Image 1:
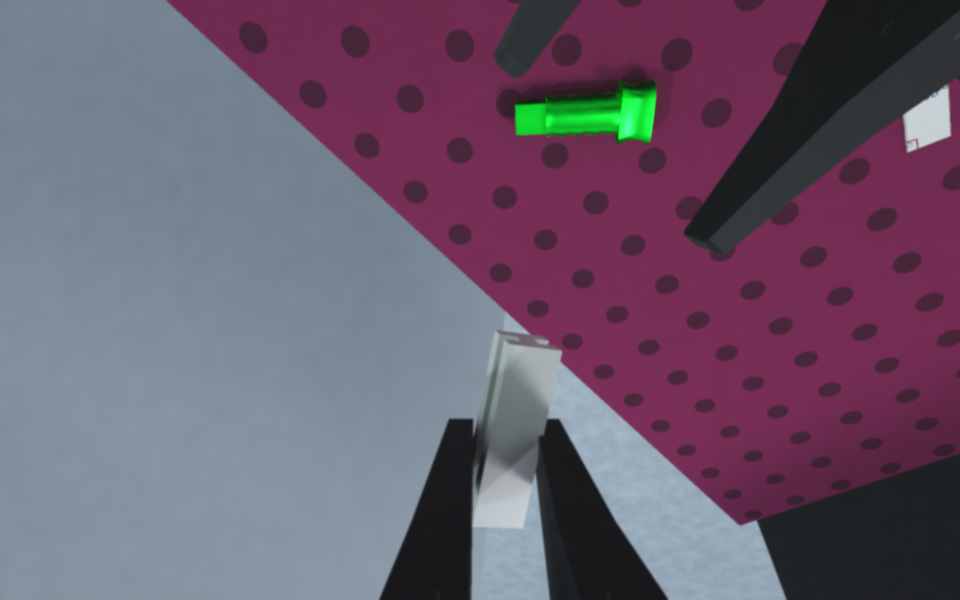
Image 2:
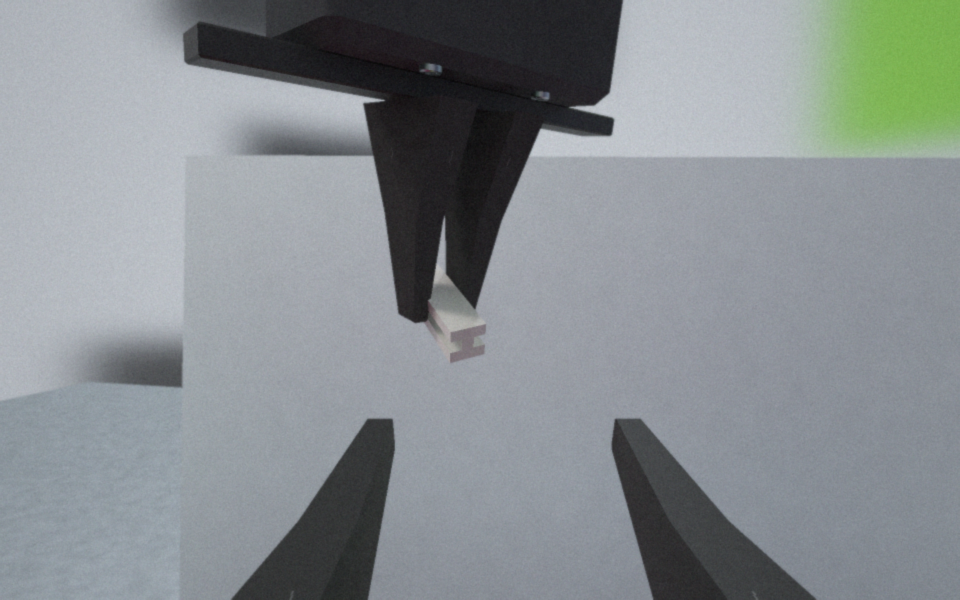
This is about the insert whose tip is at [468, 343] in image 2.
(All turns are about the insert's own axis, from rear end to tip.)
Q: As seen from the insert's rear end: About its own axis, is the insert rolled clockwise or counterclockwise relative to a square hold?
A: clockwise

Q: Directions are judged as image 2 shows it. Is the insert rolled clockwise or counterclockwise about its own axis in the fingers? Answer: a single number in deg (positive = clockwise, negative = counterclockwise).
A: -13

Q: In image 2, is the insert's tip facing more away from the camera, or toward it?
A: toward

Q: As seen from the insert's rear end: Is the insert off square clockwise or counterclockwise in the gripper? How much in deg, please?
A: clockwise, 13°
